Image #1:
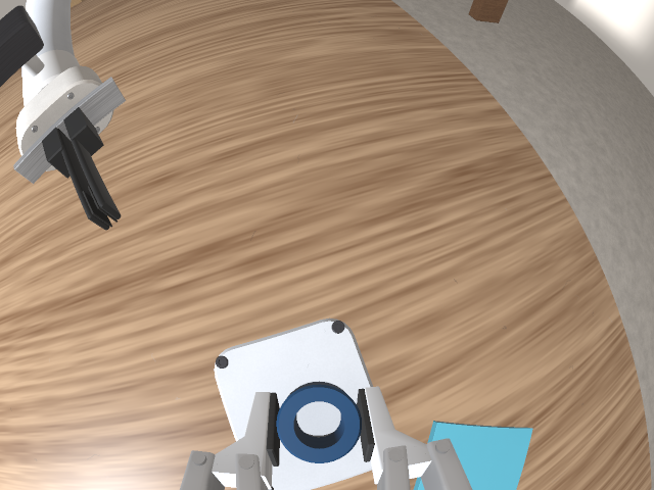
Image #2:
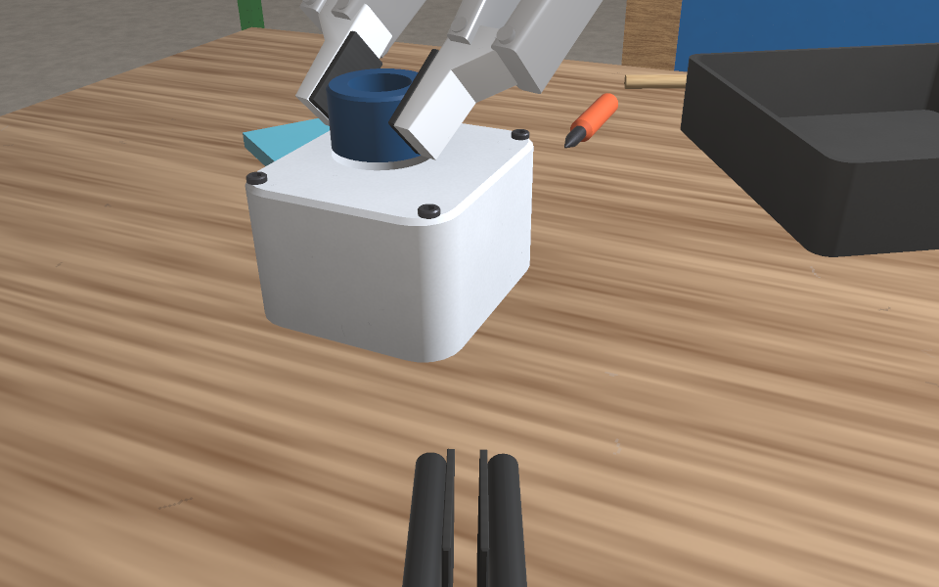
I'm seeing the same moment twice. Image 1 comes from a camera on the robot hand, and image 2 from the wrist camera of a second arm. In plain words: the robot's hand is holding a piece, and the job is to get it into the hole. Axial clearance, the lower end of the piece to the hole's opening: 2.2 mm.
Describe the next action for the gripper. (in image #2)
It's lined up and straight, so push it straight in.
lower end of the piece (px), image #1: (318,416)
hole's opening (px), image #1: (318,415)
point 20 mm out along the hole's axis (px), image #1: (319,425)
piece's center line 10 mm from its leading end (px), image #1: (319,421)
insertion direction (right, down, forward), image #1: [-0.04, 0.37, 0.93]
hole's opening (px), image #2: (383,150)
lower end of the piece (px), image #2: (383,143)
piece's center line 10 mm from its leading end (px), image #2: (381,108)
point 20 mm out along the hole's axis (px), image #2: (379,80)
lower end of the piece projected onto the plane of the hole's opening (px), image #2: (384,150)
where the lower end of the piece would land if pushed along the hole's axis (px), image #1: (318,415)
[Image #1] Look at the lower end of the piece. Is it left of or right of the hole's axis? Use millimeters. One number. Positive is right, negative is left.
0.0
